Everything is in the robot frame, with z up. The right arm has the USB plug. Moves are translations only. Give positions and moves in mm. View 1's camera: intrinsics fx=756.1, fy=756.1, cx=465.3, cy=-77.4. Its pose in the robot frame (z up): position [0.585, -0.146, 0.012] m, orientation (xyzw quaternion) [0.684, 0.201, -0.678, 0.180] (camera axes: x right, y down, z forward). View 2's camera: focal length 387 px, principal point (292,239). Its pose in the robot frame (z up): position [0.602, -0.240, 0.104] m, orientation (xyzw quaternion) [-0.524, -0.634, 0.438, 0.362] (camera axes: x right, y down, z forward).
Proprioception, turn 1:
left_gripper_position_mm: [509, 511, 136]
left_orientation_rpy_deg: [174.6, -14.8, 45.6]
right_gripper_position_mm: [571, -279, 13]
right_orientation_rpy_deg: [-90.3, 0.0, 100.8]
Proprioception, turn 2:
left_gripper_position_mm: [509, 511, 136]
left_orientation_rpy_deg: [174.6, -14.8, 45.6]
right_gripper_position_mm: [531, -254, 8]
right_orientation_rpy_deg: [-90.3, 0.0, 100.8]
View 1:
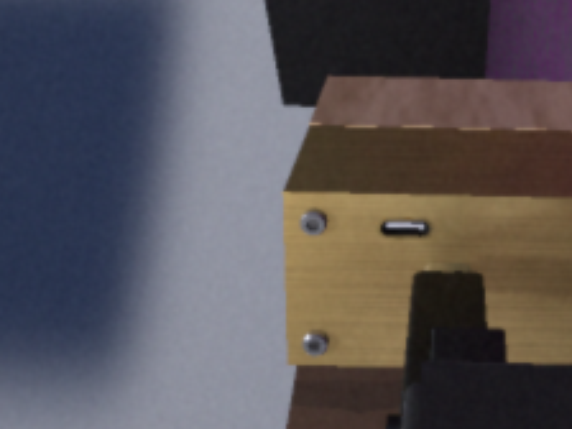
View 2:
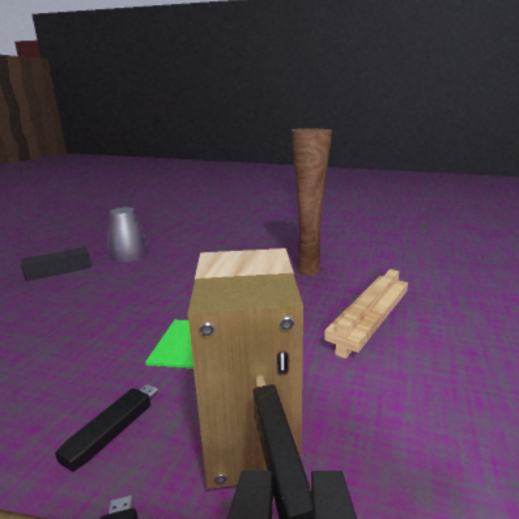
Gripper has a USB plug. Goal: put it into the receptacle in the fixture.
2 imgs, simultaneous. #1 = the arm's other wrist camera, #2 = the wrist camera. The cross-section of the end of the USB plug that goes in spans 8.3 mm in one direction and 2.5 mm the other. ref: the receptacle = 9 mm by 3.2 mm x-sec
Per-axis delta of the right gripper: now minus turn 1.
[-40, 25, -5]
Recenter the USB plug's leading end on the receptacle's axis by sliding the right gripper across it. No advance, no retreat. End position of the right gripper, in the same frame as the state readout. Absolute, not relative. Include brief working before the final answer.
Now at [531, -254, 8]
Move by [-3, 8, 8]
x: 531 - 3 = 528
y: -254 + 8 = -246
z: 8 + 8 = 16
So: [528, -246, 16]
